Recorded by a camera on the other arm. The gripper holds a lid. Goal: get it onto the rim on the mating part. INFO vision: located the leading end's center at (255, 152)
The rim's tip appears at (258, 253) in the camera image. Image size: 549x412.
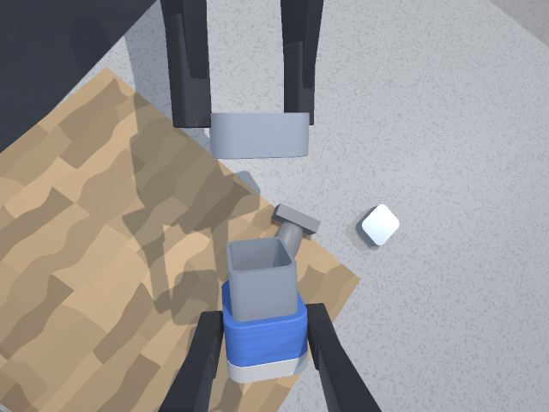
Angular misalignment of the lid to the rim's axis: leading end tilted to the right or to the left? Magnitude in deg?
left, 2°
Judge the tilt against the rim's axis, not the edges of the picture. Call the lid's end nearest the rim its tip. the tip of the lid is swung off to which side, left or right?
left
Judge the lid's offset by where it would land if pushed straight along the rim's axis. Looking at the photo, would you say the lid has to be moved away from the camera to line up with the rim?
Yes
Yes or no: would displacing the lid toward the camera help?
No
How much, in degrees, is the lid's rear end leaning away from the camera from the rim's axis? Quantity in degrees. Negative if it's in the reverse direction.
+1
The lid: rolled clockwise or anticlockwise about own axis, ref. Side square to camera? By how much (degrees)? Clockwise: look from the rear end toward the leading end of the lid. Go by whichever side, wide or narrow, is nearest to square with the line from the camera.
anticlockwise, 9°
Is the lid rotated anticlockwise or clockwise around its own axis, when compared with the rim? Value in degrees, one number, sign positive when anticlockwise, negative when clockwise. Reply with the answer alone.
+2
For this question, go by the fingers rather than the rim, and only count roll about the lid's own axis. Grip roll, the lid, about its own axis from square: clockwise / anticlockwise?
clockwise
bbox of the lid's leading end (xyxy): [209, 147, 313, 159]
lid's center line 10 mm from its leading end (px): (254, 126)
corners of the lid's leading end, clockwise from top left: (209, 149), (284, 147), (313, 156), (213, 159)
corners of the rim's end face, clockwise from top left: (225, 241), (281, 236), (299, 266), (229, 275)
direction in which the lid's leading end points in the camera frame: [0.01, 0.97, 0.26]
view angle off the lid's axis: 85°
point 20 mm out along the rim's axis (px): (256, 209)
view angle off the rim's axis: 66°
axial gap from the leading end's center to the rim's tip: 44.1 mm
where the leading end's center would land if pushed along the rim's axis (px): (261, 256)
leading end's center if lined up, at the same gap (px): (252, 151)
